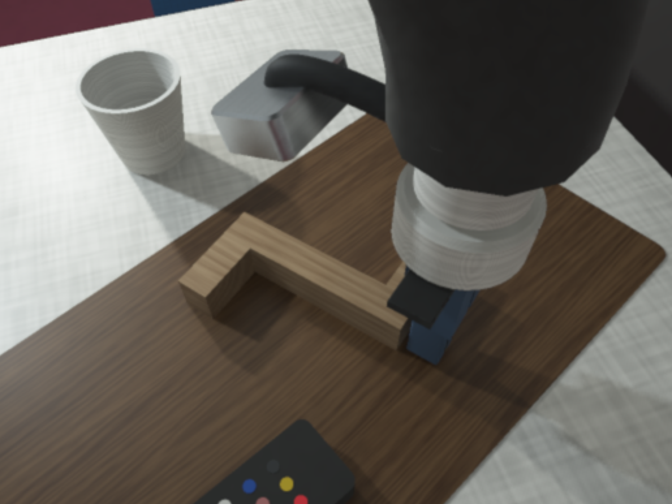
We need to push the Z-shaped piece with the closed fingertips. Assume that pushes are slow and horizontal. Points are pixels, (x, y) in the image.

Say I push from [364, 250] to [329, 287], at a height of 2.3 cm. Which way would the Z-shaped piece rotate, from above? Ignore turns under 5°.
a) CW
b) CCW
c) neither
a
